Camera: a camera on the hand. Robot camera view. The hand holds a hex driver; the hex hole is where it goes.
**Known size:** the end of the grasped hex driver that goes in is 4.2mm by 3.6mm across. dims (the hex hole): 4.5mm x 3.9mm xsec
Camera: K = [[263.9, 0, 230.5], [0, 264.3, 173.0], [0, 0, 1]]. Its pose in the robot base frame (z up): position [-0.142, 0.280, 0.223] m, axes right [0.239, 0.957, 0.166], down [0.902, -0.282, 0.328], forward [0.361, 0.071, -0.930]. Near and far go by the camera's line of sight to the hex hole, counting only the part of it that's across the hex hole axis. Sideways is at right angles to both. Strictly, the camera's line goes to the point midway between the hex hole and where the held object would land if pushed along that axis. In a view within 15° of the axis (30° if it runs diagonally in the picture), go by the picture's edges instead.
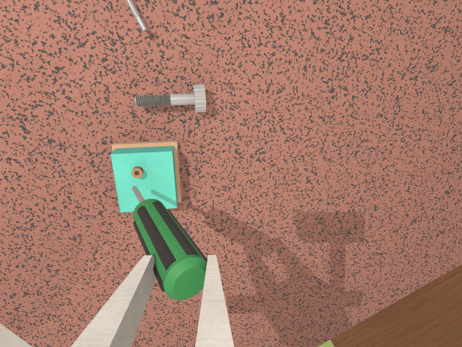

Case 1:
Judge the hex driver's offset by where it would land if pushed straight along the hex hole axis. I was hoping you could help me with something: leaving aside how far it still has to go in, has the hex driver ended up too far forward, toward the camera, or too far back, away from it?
back

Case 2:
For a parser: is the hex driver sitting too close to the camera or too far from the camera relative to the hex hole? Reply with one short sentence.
It is too far from the camera.

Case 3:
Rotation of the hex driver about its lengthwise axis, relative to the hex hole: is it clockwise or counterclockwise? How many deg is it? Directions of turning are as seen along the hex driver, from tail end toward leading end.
Hard to tell from this view: probably between 17 degrees clockwise and 35 degrees counterclockwise. I'd look again from closer, or from another side.

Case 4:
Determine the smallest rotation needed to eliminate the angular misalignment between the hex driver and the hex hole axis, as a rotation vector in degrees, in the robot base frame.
[20, -4, 0]

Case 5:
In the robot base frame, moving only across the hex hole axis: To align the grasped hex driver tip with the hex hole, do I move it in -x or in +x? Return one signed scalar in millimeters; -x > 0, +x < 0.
6

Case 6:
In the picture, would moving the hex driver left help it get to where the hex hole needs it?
Yes

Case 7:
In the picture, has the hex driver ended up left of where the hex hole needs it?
No

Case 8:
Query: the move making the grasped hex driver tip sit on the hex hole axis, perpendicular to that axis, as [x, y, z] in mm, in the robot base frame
[-6.5, 1.8, 0.0]

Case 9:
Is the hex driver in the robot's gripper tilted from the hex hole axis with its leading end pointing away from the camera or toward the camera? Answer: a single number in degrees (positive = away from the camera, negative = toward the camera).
11

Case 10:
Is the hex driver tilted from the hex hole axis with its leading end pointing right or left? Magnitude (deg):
17 degrees left

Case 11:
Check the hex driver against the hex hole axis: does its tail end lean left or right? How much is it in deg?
17 degrees right

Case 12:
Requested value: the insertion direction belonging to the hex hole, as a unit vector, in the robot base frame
[0.00, 0.00, -1.00]

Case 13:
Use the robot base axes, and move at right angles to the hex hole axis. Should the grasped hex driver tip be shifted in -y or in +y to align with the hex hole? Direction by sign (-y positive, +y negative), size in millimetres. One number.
-2

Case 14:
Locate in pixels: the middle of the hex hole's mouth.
[136, 173]

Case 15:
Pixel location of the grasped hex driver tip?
[134, 187]

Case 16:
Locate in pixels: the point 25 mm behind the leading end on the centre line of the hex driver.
[140, 199]

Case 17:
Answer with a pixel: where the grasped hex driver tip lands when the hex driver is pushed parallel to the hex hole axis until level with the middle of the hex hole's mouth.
[137, 180]

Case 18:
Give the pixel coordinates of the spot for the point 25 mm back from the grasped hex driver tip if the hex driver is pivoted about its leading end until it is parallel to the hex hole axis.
[128, 201]

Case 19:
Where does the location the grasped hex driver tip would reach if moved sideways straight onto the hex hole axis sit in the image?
[133, 180]

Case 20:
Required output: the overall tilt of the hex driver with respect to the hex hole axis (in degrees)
20
